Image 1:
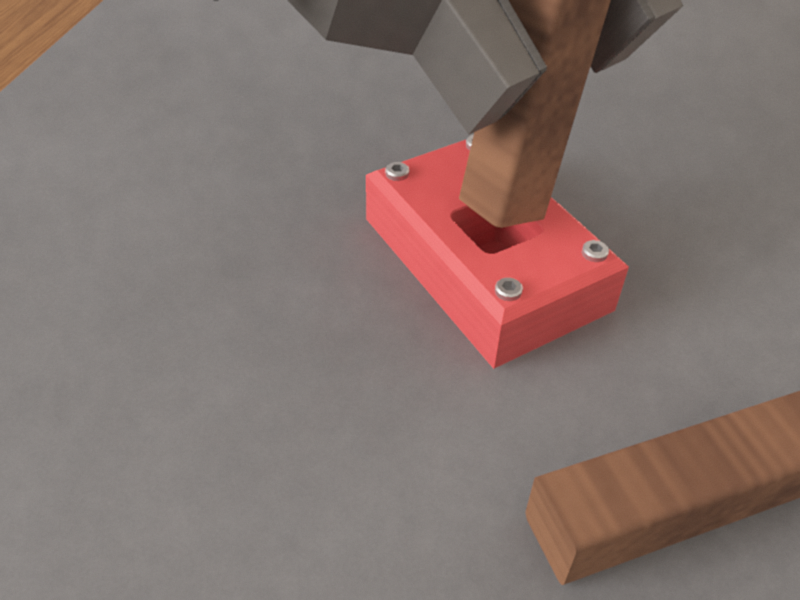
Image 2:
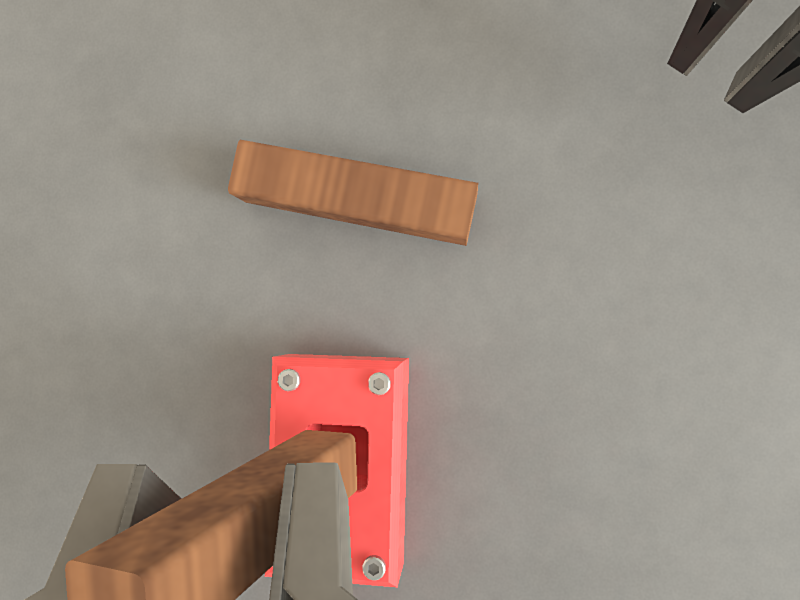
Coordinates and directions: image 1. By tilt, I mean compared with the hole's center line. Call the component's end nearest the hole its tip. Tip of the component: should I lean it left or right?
Right.
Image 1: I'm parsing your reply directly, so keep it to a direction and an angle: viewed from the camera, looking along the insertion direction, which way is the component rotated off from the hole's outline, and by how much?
counterclockwise 2.2°
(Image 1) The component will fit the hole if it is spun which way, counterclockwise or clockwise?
clockwise
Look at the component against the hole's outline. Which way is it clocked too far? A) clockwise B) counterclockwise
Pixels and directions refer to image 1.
B
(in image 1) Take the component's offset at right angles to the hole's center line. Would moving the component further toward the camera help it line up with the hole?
Yes
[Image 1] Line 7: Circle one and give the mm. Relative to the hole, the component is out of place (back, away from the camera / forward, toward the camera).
Back, away from the camera, 0.7 mm
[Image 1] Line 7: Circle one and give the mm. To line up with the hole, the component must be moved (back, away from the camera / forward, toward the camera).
Forward, toward the camera, 0.7 mm
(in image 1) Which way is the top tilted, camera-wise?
Away from the camera.
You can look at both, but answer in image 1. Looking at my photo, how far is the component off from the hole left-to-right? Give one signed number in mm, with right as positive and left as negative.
+0.6 mm
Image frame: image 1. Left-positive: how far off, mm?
-0.6 mm
